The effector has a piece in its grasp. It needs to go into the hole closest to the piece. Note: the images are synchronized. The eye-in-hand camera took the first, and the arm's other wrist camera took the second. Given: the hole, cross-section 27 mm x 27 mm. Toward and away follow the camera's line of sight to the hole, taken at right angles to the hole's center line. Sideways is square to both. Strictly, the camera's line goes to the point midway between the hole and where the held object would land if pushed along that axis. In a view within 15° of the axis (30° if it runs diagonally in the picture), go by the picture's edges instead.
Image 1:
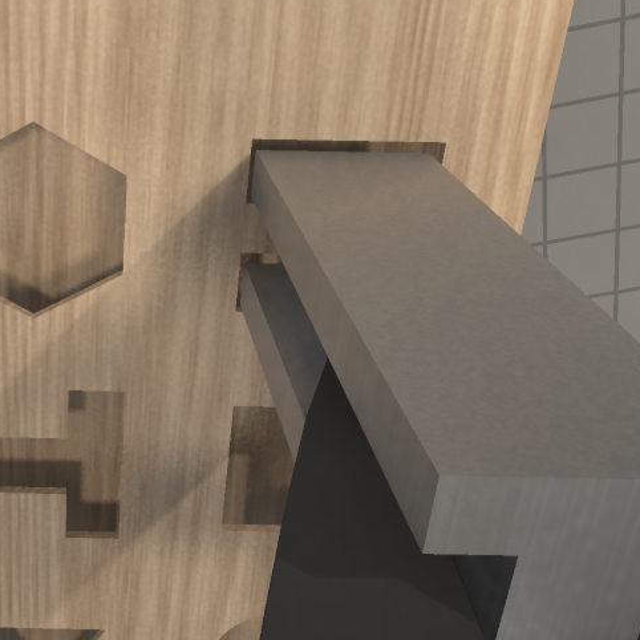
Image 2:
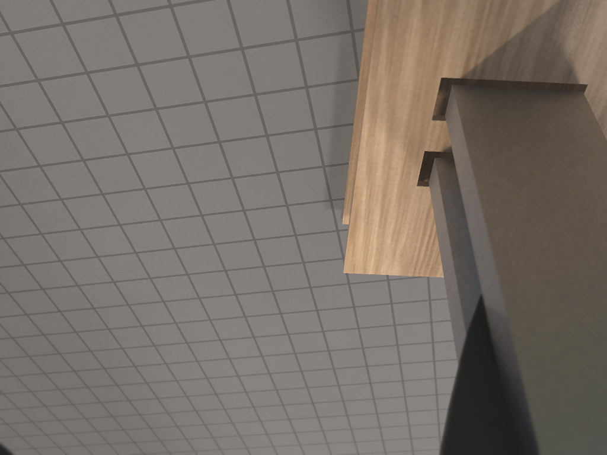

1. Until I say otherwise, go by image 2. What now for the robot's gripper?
It's lined up and straight, so guide it straight in.
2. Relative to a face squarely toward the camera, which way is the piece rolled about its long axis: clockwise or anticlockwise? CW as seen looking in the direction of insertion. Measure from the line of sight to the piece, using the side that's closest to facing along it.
Clockwise
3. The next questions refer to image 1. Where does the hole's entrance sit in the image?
(336,230)
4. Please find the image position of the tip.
(331,231)
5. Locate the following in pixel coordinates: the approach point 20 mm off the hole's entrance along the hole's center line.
(376,290)
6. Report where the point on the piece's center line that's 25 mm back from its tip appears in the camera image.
(382,311)
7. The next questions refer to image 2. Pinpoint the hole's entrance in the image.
(495,139)
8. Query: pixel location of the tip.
(500,140)
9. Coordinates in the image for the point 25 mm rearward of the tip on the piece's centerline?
(527,231)
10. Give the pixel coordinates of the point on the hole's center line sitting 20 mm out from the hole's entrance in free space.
(516,210)
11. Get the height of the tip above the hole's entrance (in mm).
0.3
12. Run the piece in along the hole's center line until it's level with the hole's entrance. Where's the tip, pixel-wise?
(500,139)
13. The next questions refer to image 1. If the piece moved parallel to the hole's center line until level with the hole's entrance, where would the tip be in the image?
(330,230)
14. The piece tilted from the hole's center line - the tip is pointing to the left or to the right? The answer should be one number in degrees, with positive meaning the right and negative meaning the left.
-0.3
